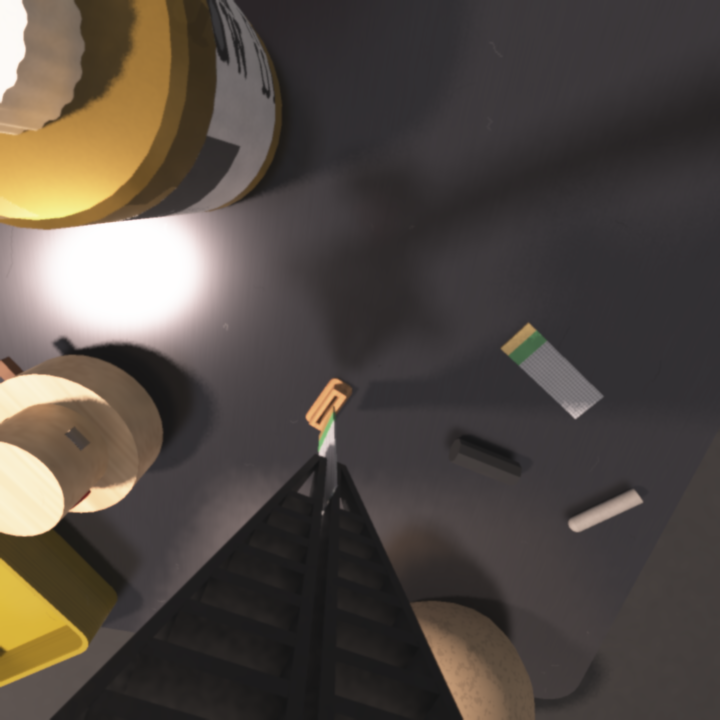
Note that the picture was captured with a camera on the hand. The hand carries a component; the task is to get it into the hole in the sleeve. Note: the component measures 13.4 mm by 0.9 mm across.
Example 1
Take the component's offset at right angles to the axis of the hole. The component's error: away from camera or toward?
Toward the camera.
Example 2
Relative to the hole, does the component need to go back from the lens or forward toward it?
Back from the lens, 2.0 mm.
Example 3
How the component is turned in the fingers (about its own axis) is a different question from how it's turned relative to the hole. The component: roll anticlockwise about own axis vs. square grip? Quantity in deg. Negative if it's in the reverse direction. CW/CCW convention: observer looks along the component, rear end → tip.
0
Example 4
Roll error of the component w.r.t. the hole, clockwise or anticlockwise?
Anticlockwise
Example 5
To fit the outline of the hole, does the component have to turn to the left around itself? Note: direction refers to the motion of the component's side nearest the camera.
No
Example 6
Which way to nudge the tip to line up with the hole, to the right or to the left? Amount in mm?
Left, 0.8 mm
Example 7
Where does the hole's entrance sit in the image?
[327, 410]
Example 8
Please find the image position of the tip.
[327, 421]
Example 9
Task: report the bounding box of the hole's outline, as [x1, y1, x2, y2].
[315, 395, 339, 424]
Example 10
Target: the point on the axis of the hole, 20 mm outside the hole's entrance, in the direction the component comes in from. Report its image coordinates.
[320, 437]
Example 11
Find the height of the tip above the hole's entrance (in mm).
11.5 mm
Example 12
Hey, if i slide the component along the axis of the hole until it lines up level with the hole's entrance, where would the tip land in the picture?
[330, 406]
